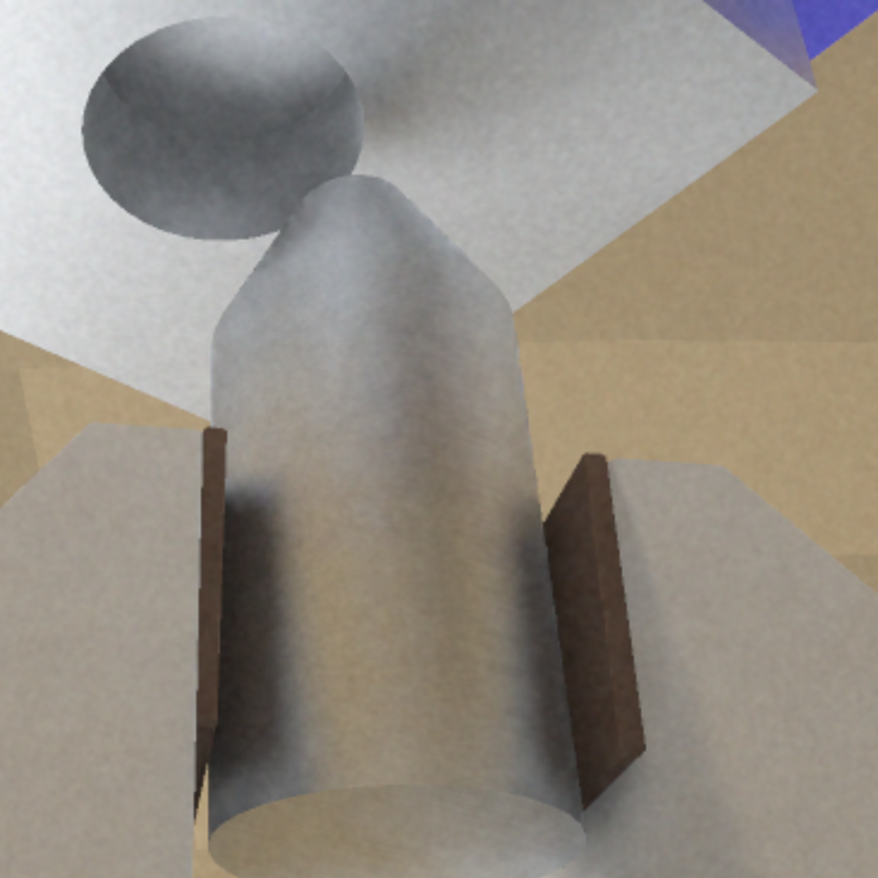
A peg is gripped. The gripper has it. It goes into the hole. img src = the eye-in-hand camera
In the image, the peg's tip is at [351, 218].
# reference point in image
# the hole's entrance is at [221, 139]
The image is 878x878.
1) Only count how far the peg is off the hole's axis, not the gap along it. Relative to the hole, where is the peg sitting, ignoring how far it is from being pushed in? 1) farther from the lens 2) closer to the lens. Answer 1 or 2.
1
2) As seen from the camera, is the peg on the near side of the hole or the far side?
far
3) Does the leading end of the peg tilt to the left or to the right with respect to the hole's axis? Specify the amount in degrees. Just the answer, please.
1° left
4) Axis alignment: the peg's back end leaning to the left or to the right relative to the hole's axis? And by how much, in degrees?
1° right
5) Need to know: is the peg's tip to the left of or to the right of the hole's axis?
Right
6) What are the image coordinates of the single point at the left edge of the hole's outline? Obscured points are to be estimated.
[83, 146]
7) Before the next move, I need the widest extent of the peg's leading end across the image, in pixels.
116
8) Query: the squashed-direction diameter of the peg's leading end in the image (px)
83
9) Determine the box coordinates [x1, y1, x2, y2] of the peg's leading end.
[294, 175, 410, 259]
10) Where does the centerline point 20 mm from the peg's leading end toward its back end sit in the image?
[366, 447]
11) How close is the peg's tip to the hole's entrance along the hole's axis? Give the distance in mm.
6 mm
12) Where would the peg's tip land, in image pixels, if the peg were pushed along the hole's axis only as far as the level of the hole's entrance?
[349, 156]
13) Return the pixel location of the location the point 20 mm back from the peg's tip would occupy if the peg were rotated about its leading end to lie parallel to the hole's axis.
[361, 447]
